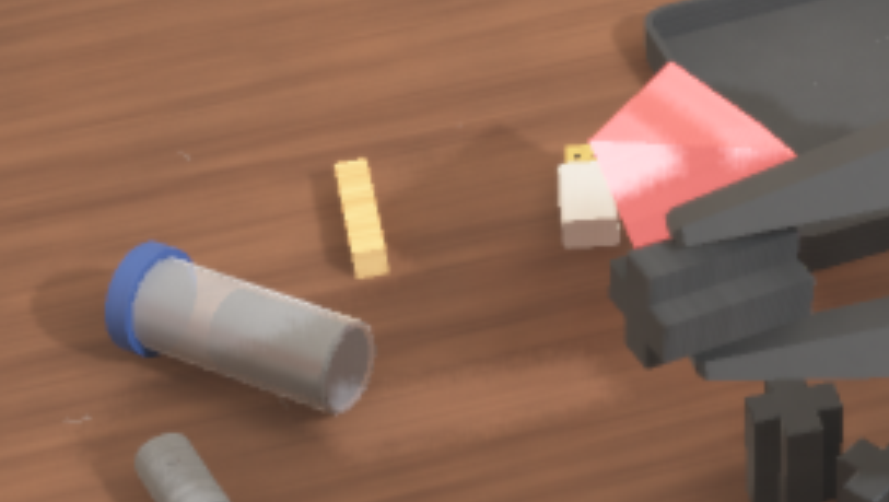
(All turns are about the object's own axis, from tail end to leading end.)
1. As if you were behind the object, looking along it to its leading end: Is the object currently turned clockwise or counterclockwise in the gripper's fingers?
counterclockwise
